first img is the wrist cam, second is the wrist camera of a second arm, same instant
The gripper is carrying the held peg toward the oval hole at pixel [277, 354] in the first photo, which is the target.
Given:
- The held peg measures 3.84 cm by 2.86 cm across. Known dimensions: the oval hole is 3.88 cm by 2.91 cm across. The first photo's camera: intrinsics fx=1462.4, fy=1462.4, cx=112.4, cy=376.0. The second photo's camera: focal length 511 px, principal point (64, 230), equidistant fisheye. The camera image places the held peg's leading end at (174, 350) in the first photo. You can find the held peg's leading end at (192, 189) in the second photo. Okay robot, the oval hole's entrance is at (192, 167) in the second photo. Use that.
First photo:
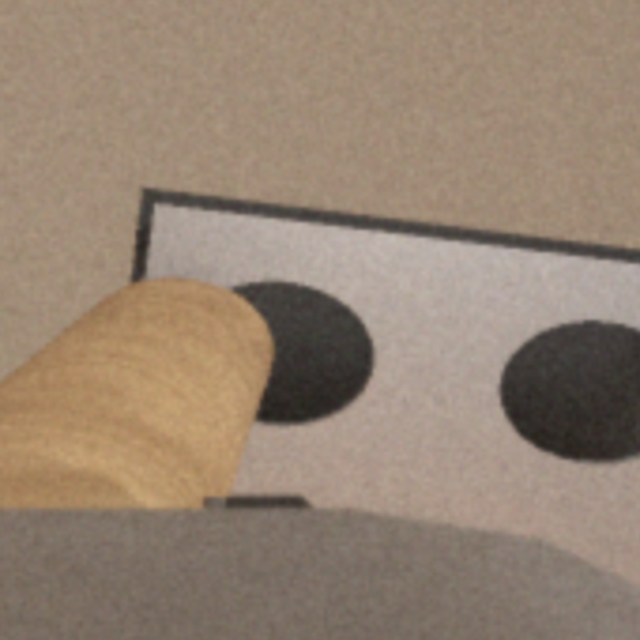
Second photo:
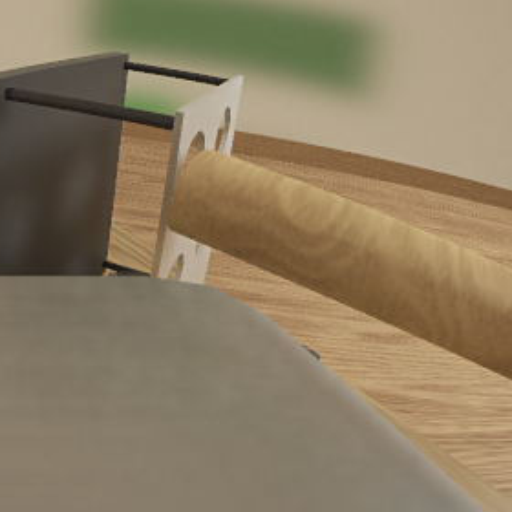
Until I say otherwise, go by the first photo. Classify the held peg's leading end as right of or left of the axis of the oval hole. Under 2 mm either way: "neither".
Left
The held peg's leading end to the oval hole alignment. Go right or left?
Right
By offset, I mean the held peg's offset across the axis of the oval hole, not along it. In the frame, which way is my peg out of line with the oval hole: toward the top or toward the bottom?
top
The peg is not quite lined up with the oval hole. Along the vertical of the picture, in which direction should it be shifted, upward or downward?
Downward
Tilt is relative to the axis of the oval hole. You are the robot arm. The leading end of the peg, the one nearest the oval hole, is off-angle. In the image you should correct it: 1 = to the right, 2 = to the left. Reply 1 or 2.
2
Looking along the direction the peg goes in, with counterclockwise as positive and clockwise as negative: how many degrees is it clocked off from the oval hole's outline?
7°
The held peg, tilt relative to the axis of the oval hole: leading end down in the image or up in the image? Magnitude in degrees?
Up, 2°
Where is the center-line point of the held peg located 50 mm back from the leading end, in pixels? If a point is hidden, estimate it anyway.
(136, 403)
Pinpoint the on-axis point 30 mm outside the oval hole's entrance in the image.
(296, 377)
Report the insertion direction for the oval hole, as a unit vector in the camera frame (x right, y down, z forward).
[0.00, -0.15, 0.99]
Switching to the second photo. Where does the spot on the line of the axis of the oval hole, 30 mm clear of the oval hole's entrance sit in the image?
(268, 186)
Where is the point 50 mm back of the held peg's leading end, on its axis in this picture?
(328, 243)
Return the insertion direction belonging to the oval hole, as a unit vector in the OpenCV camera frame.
[-0.89, -0.26, 0.39]
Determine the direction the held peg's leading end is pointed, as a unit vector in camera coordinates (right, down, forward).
[-0.80, -0.36, 0.48]
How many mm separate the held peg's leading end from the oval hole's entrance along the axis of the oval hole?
5 mm
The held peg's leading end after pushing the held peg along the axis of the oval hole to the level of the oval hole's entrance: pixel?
(177, 186)
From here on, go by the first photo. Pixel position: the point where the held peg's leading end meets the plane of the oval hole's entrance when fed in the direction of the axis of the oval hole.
(173, 346)
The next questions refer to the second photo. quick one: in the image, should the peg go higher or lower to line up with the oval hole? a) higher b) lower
a
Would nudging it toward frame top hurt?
No
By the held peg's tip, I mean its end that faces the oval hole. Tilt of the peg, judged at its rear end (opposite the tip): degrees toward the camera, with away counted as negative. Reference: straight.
8°
